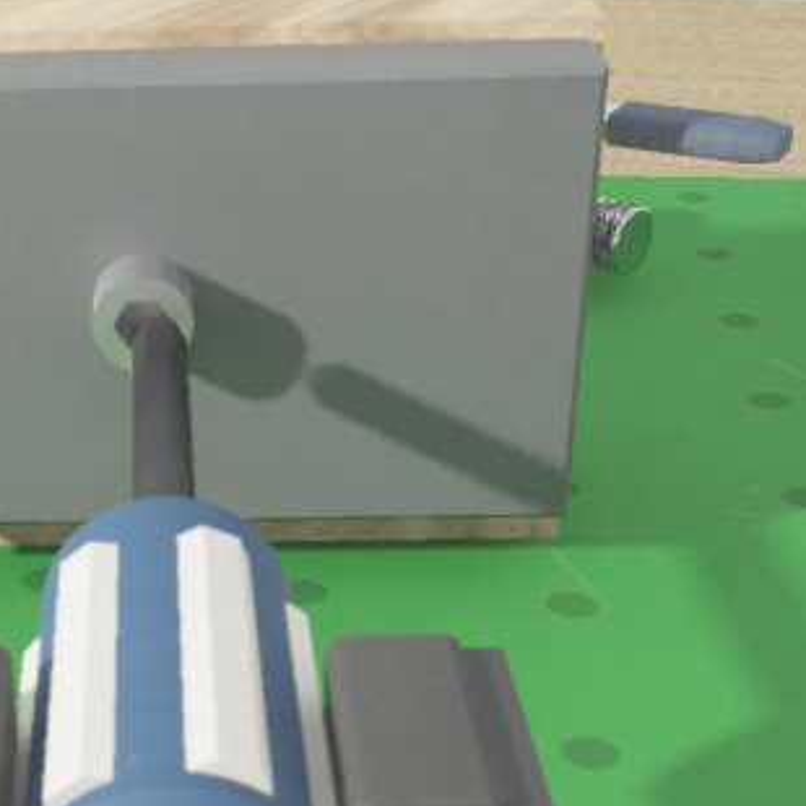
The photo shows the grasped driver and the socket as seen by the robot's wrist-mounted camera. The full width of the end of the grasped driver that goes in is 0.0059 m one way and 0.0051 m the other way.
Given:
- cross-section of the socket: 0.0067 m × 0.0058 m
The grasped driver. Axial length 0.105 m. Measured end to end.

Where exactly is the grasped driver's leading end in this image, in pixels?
(159, 338)
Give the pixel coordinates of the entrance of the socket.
(142, 325)
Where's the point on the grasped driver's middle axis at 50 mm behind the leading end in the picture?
(165, 548)
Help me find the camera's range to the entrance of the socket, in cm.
22.2 cm
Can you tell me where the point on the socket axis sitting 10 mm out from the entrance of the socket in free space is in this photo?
(142, 359)
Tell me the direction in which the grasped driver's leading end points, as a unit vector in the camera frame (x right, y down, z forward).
[0.03, -0.48, 0.88]
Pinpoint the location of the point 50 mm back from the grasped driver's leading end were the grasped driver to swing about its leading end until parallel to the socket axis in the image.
(162, 548)
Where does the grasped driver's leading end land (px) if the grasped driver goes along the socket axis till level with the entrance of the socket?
(159, 326)
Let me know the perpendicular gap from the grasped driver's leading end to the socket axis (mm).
1.9 mm
